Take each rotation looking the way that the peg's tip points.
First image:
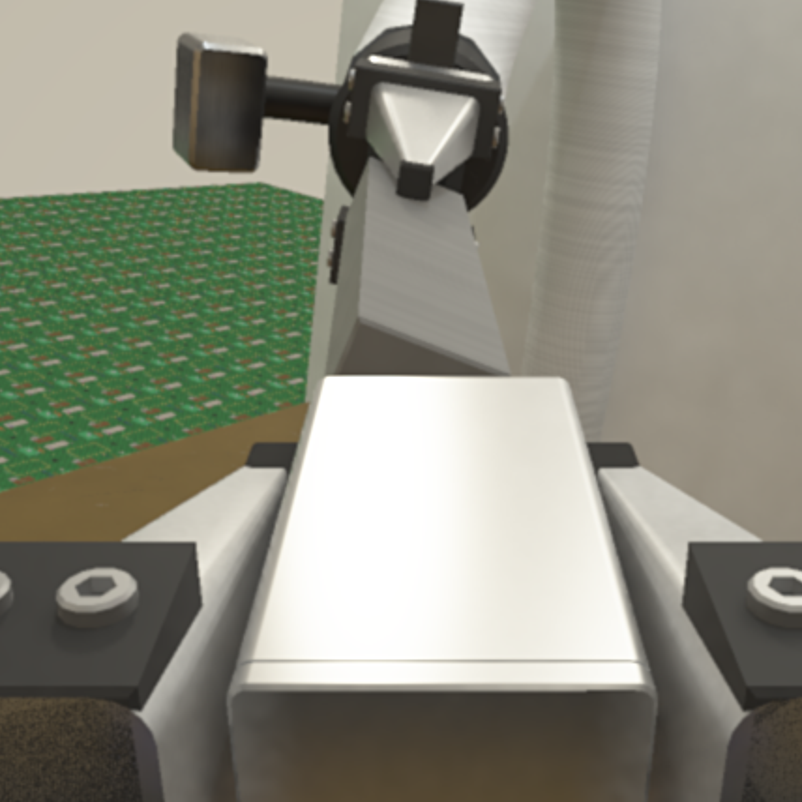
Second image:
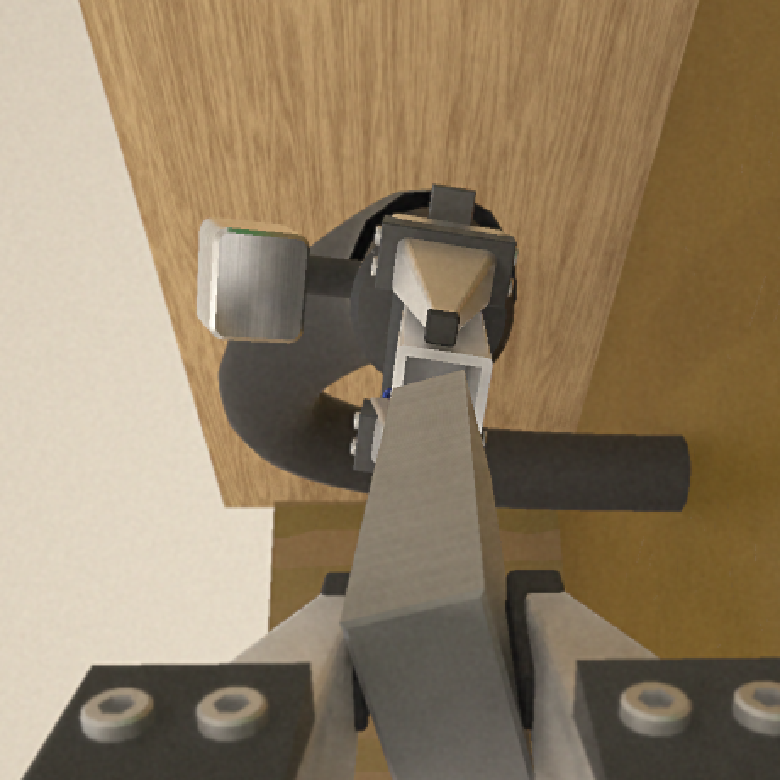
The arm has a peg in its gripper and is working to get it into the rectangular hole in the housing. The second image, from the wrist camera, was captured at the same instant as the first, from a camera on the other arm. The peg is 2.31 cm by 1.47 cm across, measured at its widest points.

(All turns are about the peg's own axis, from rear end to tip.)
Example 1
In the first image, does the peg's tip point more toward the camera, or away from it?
Toward
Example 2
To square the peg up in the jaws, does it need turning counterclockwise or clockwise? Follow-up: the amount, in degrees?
Clockwise, 14.1 deg
